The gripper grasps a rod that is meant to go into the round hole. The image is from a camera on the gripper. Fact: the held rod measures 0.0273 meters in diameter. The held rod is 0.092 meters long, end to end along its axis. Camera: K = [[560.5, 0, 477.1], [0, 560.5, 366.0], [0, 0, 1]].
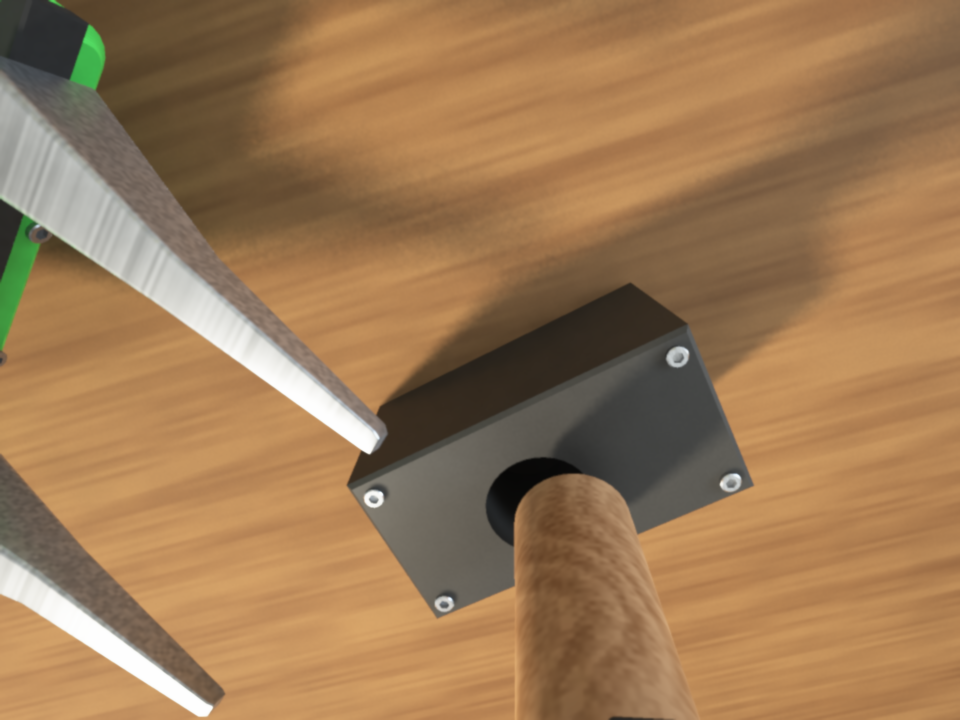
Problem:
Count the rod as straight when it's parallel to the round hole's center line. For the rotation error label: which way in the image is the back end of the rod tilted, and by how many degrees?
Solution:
Left, 3.4°

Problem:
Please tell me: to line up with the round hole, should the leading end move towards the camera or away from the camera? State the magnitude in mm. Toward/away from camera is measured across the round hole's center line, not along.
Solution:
1.1 mm away

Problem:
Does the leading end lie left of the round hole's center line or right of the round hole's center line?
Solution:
Right

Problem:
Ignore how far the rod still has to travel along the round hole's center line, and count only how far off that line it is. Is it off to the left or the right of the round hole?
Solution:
right

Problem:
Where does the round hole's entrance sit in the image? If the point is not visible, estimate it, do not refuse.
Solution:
(540, 506)

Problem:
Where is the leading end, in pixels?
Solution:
(571, 519)

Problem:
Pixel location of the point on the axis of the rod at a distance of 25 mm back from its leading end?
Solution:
(583, 593)

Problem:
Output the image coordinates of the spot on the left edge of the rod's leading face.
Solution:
(524, 527)

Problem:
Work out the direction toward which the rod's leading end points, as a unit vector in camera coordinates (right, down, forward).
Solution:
[0.06, -0.33, 0.94]

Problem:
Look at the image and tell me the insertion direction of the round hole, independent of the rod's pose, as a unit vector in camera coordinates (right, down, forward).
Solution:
[0.00, -0.33, 0.94]

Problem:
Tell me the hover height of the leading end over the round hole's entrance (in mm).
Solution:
9.8

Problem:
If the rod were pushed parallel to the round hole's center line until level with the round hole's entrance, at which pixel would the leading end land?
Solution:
(565, 497)

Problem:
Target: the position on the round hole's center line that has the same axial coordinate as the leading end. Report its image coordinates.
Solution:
(544, 529)

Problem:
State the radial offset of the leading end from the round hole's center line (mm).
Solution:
6.8
